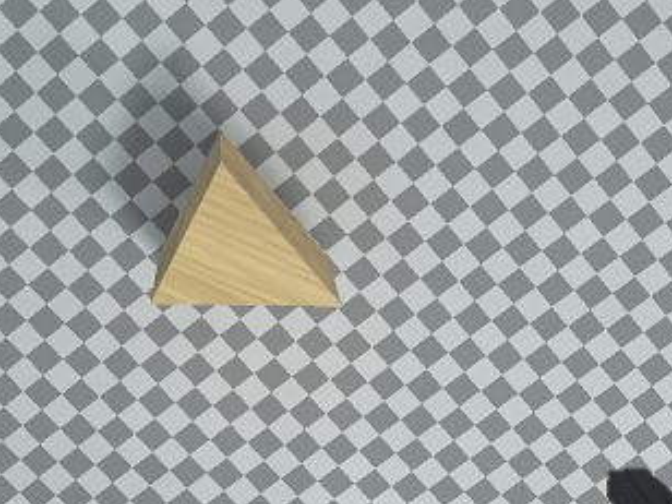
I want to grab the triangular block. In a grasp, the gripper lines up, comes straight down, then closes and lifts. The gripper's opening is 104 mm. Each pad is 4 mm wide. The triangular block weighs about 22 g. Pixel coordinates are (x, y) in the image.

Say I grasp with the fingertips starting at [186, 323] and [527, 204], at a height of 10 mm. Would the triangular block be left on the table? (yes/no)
yes
